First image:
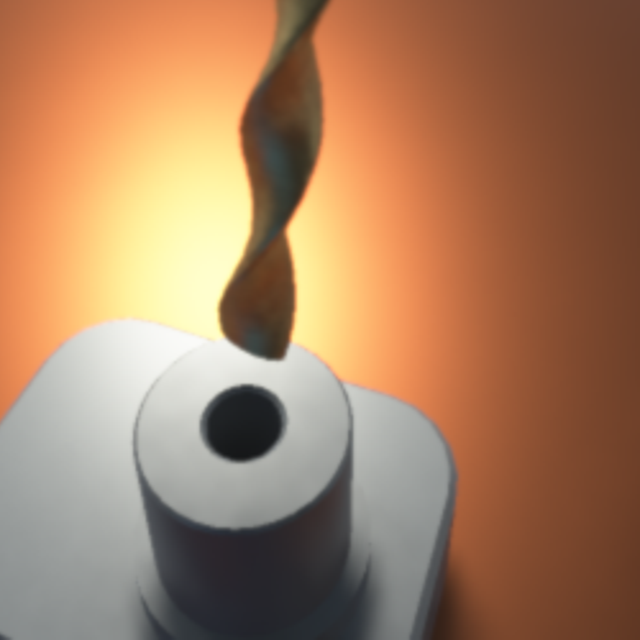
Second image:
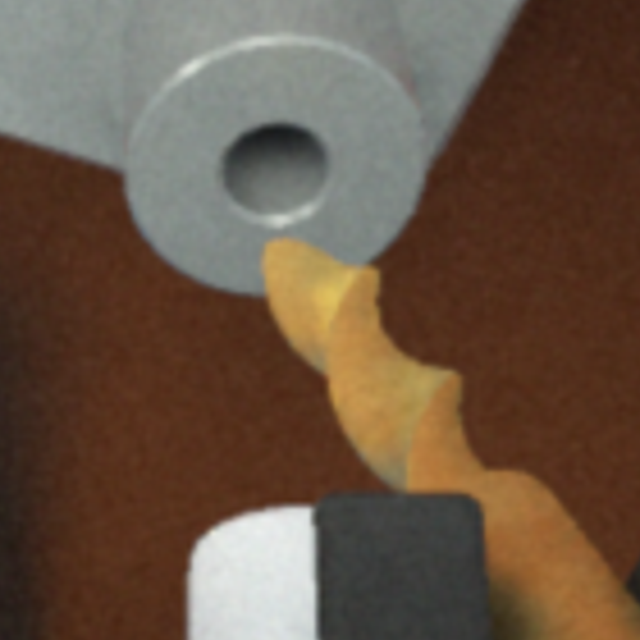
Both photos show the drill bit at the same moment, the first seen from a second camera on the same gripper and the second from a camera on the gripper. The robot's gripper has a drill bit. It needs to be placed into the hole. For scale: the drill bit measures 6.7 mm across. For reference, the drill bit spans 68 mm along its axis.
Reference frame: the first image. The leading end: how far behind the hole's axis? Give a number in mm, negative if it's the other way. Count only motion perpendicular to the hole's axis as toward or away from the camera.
-0.2
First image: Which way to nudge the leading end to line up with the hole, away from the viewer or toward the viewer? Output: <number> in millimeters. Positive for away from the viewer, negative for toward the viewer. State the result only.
+0.2
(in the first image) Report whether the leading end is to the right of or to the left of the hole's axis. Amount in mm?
Right, 1.3 mm
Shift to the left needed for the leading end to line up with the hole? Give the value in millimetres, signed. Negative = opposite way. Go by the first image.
+1.3
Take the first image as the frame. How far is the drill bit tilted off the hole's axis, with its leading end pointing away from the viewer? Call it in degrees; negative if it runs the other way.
-13
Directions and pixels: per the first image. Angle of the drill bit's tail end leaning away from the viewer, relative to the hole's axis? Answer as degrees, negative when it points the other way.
+13
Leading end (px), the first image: [252, 342]
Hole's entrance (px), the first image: [243, 422]
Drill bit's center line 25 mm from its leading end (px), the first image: [289, 69]
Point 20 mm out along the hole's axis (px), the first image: [230, 271]
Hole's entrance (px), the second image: [275, 174]
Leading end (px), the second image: [308, 270]
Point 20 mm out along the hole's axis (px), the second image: [296, 351]
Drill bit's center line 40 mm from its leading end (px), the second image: [503, 551]
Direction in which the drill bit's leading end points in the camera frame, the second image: [-0.10, -0.46, 0.88]
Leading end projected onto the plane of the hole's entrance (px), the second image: [295, 174]
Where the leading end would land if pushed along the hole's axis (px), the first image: [258, 422]
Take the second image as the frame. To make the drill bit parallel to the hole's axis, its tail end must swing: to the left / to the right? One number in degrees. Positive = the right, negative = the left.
-10
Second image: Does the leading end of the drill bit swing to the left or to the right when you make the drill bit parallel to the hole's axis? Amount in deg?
Right, 10°
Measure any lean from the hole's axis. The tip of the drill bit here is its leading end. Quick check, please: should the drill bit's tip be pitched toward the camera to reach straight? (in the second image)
Yes
